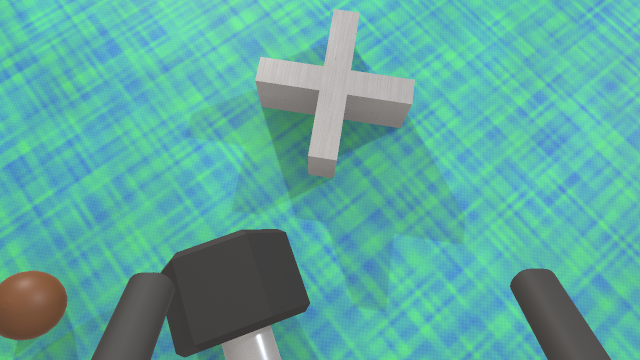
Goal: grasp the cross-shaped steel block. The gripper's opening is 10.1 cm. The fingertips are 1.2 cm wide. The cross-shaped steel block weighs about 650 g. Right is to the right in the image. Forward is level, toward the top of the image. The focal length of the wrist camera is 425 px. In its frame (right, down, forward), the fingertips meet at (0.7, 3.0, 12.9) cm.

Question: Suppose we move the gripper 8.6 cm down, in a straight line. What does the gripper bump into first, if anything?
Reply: The dumbbell

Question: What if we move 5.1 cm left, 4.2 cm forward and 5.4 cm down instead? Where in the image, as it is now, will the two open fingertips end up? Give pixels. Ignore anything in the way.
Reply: (107, 193) and (332, 191)

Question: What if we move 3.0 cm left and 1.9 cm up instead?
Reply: (36, 276) and (428, 272)

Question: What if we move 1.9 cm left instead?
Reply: (113, 281) and (447, 278)
